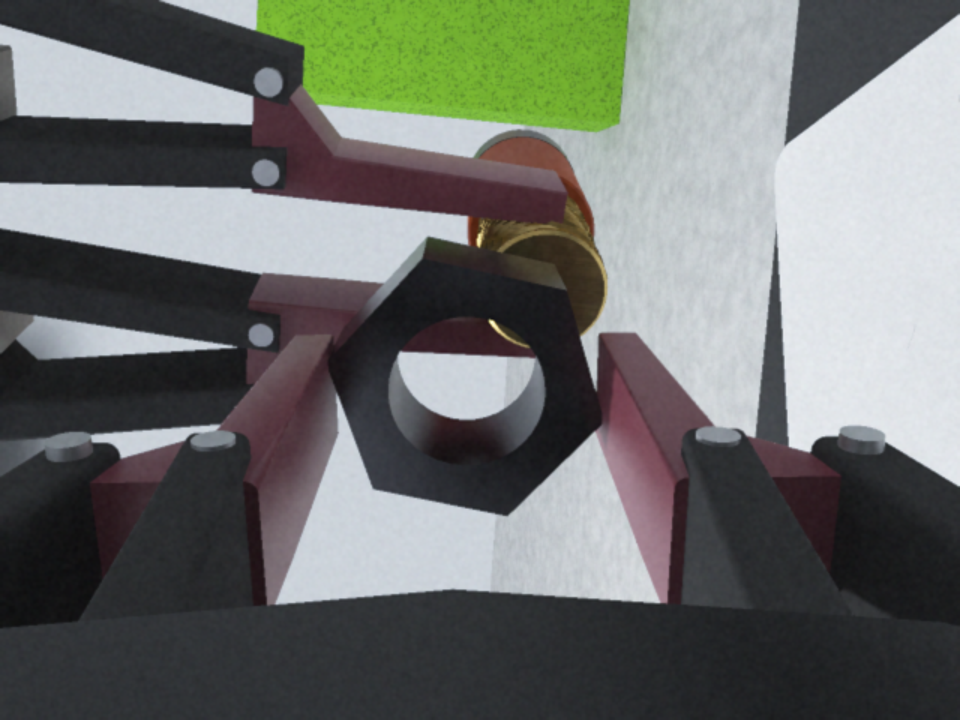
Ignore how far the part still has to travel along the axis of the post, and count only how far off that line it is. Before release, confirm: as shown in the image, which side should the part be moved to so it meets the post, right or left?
Right

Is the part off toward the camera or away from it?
away

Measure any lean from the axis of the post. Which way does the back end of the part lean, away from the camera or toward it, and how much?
Toward the camera, 7 degrees.

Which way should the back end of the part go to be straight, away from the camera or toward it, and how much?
Away from the camera, 7 degrees.
